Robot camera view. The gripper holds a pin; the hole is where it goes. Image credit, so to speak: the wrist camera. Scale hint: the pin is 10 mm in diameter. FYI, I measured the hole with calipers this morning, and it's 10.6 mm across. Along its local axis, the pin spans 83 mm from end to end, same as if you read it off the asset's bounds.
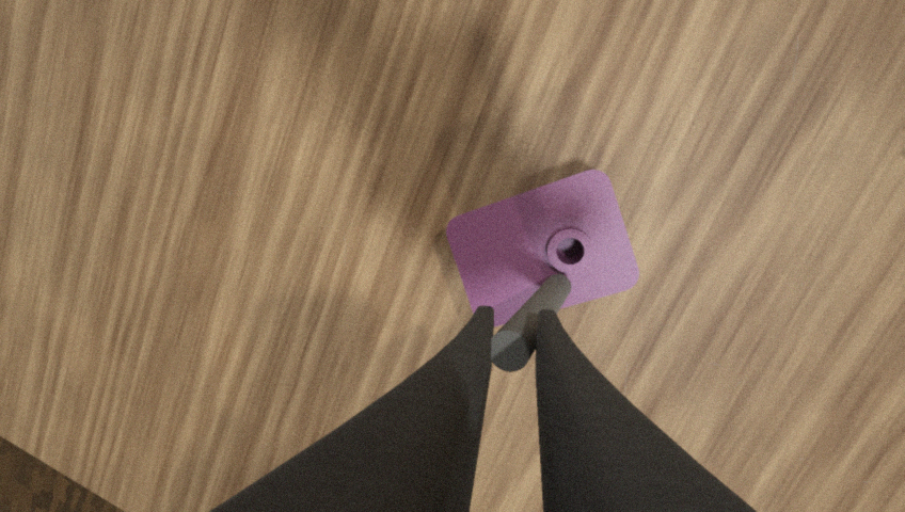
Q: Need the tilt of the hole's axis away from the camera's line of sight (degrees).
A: 7.5°

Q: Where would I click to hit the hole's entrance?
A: (570, 251)

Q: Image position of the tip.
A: (558, 286)

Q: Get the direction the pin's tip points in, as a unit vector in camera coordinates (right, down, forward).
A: [0.34, -0.12, 0.93]

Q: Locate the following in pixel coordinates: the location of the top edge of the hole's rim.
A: (570, 237)

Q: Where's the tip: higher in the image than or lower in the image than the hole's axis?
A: Lower

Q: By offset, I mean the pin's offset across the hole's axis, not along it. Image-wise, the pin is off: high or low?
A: Low

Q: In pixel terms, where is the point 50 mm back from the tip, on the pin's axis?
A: (534, 317)

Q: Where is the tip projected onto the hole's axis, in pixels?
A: (570, 251)

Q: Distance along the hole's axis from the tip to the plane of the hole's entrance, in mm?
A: Can't tell exactly from nearly end-on: probably 0 to 16 mm. A side view would help.

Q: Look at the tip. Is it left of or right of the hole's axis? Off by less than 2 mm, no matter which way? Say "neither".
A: Left

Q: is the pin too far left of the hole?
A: yes

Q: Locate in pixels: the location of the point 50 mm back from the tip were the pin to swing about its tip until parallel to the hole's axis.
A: (556, 320)
